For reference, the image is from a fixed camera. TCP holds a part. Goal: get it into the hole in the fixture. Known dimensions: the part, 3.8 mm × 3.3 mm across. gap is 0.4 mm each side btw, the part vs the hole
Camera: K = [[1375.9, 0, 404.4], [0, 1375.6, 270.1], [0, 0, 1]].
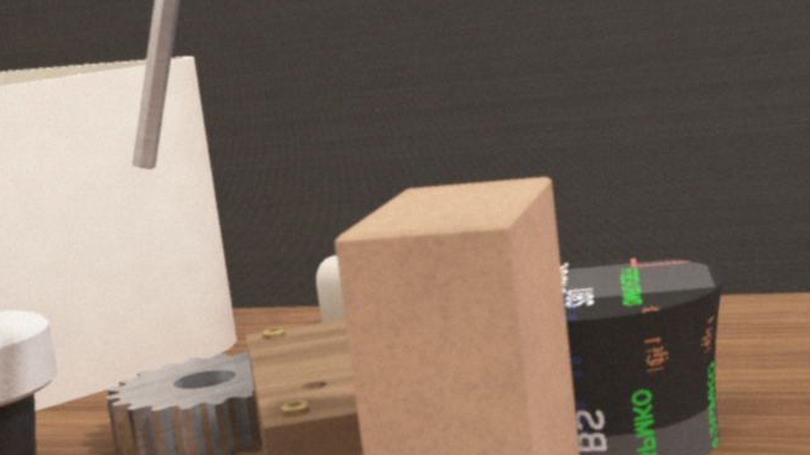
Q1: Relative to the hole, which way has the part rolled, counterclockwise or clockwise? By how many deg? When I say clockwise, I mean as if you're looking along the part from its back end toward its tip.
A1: Counterclockwise, 13 degrees
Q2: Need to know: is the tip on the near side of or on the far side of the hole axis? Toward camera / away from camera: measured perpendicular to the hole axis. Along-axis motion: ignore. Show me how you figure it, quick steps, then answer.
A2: Tip at (143, 167), hole at (314, 385)
Gap along the axis ≈ 40.7 mm
Pushed straight in, it lands at (182, 409)
Its miss has a component of 2.9 px to the near side
Scale that way ≈ 1.62 px/mm
Offset = 2.9 / 1.62 = 1.8 mm
Answer: Near side
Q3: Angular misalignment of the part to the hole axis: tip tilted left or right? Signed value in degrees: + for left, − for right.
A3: 17
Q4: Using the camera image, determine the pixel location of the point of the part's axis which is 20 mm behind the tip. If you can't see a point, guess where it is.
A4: (161, 42)
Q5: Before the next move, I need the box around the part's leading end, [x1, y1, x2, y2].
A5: [132, 165, 155, 169]
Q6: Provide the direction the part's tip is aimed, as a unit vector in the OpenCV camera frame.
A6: [-0.17, 0.97, 0.15]
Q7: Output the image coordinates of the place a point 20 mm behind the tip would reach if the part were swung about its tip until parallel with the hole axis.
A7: (123, 41)
